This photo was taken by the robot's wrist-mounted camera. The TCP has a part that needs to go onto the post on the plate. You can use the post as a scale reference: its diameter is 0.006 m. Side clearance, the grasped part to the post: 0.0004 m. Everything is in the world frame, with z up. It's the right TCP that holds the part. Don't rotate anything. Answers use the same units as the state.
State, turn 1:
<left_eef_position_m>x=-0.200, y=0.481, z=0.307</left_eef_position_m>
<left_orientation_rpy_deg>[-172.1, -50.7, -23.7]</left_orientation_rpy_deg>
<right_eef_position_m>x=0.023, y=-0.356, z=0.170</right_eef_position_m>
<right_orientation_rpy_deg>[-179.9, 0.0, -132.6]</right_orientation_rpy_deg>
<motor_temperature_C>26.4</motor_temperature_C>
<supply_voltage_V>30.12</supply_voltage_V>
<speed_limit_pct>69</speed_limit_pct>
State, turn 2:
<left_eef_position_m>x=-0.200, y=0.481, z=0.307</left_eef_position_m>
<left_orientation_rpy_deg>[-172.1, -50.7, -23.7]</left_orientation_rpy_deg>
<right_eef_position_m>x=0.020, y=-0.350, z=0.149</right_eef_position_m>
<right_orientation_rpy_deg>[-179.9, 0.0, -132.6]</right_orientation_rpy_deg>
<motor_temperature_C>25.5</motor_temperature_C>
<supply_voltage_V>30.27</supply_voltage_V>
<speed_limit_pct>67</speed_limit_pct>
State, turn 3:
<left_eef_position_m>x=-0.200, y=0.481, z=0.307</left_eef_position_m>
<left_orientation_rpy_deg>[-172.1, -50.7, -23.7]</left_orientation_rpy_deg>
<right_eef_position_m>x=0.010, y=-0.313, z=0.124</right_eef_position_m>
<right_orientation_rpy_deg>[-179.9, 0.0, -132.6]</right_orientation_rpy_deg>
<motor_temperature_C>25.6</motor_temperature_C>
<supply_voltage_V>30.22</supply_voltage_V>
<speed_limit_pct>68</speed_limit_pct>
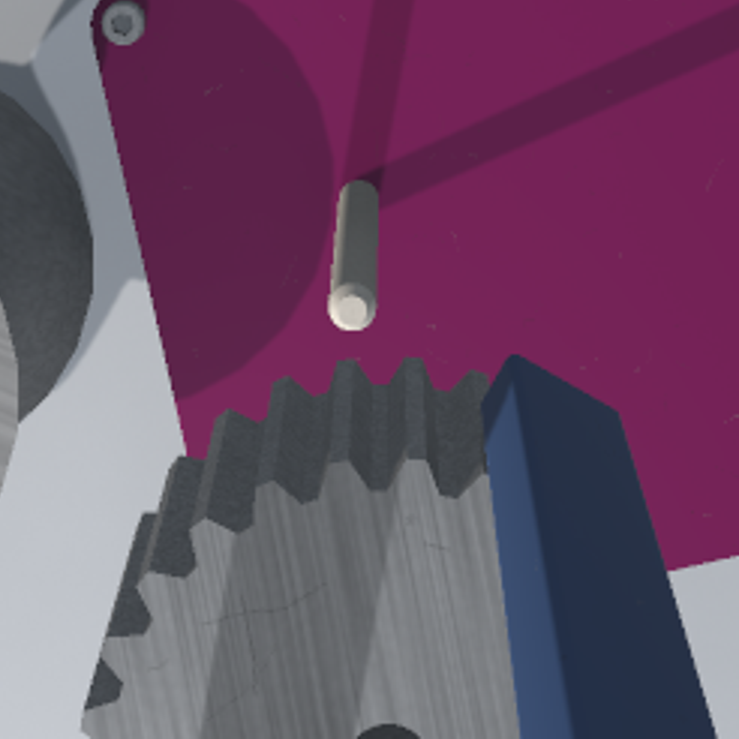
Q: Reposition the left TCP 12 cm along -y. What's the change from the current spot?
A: x=0.000, y=-0.120, z=0.000
